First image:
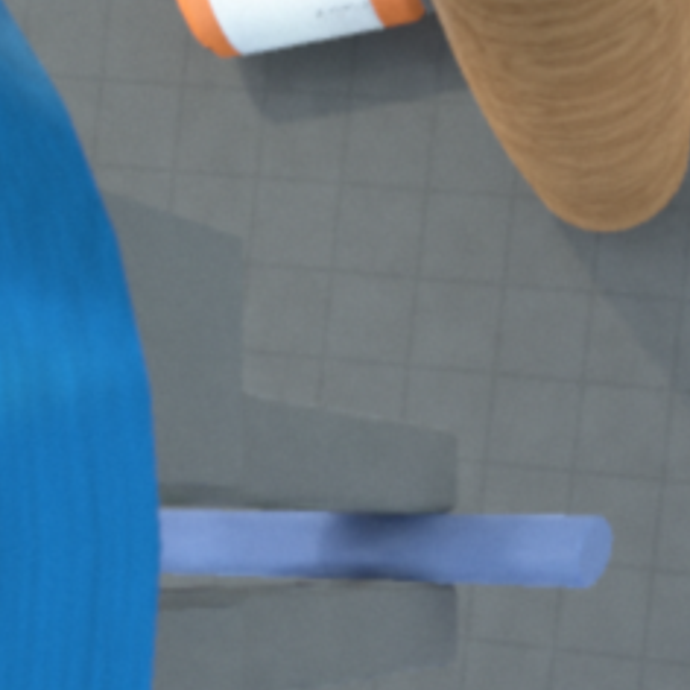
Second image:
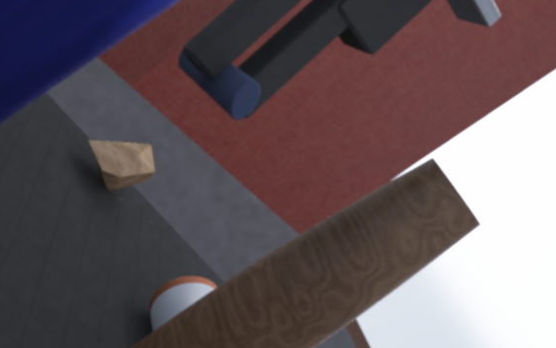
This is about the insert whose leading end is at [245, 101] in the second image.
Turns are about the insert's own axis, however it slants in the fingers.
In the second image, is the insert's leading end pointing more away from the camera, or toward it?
Toward
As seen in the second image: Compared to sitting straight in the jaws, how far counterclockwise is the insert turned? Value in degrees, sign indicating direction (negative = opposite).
19
